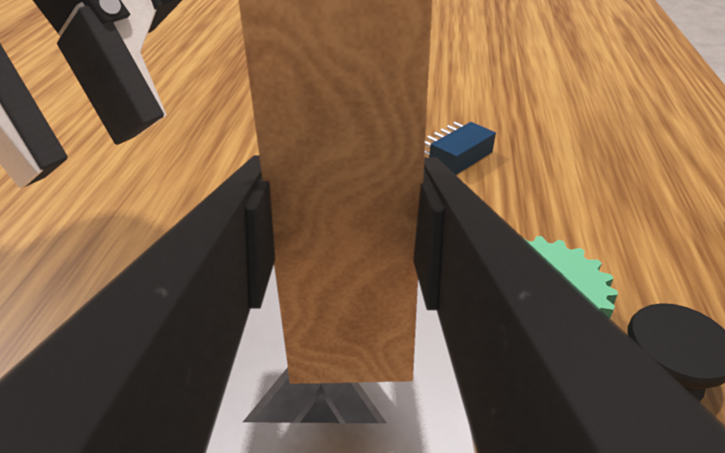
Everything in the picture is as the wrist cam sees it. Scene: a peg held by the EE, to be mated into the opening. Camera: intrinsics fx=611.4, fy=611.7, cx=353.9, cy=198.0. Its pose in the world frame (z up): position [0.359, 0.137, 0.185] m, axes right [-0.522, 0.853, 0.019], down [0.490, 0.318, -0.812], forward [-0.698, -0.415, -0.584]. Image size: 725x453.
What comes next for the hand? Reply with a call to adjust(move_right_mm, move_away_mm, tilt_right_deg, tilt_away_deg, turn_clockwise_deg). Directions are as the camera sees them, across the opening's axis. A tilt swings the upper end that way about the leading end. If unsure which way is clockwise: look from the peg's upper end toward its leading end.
adjust(-7.5, 0.6, 2, 0, 0)
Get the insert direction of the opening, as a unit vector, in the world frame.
[0.00, 0.00, -1.00]
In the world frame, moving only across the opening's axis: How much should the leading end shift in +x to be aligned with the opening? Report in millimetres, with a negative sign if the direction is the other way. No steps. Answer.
3.6
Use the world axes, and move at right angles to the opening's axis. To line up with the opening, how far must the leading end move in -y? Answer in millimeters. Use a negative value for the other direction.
6.6
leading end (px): [351, 354]
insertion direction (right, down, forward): [-0.02, 0.81, 0.58]
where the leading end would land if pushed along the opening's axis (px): [350, 389]
